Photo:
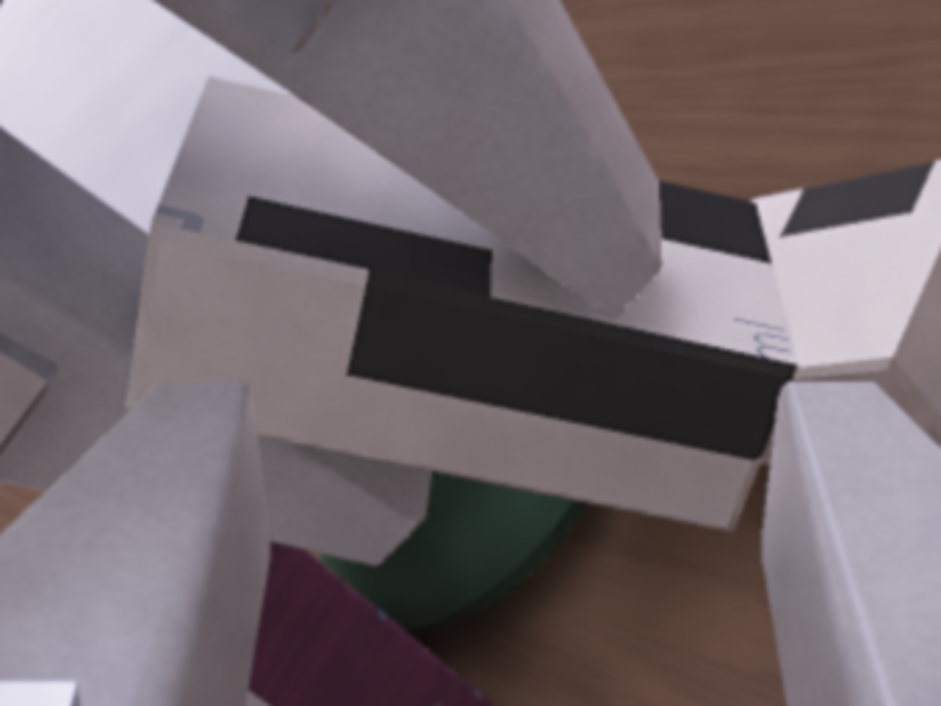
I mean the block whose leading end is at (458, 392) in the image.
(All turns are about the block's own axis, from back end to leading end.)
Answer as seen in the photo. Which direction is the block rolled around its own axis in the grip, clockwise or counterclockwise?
Counterclockwise
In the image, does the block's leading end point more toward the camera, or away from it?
Toward
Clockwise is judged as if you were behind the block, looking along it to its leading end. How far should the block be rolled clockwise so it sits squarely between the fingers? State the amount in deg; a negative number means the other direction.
-24
